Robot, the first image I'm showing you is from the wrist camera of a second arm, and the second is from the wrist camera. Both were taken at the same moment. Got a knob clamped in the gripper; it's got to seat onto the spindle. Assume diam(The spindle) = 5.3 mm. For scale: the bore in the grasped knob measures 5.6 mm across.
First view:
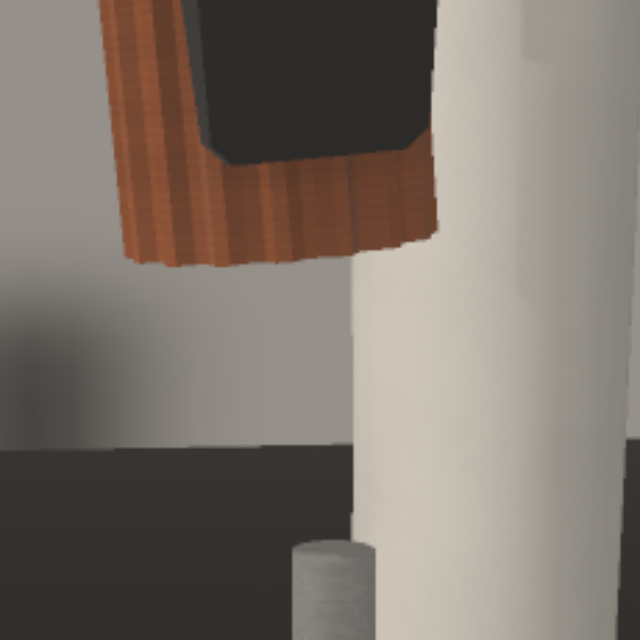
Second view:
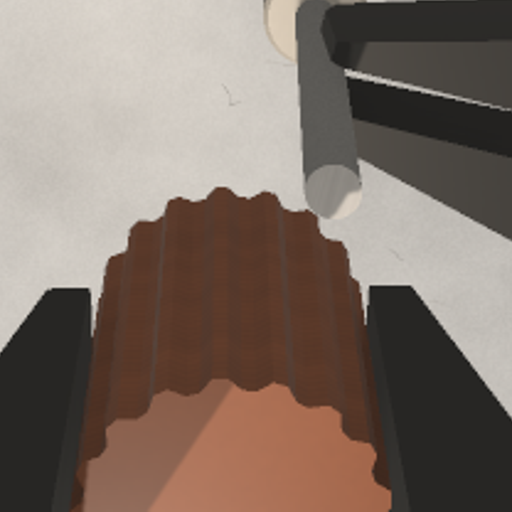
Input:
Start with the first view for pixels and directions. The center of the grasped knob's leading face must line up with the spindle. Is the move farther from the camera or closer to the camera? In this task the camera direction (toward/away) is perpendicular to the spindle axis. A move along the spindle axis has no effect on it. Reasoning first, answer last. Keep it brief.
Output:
The first view: leading end at (281, 242), spindle at (333, 550)
The second view: leading end at (230, 306), spindle at (333, 192)
Let g be the gap along the axis, d the offset away from the first view's camera, and s the offset to the right in the first view
s ≈ -3.3 mm
In the first view it looks 20.3 mm out along the axis: 0.97 g + 0.25 d = 20.3
In the second view it looks -9.0 mm across the axis (right is positive): -0.94 d + 0.34 s = -9.0
Solving: g = 18.8 mm, d = 8.4 mm
Answer: Closer
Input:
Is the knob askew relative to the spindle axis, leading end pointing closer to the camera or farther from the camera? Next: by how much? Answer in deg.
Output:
Farther, 3°
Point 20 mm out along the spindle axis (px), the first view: (333, 233)
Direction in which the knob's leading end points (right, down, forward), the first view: [0.08, 0.98, 0.19]
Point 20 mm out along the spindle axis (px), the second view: (344, 300)
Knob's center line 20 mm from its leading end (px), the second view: (230, 480)
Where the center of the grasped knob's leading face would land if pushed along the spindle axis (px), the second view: (235, 204)
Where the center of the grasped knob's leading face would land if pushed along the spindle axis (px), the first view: (282, 519)
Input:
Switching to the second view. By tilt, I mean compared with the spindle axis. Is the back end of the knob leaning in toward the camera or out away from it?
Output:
away
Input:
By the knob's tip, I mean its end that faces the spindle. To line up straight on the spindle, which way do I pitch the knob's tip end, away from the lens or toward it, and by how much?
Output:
Away from the lens, 5°
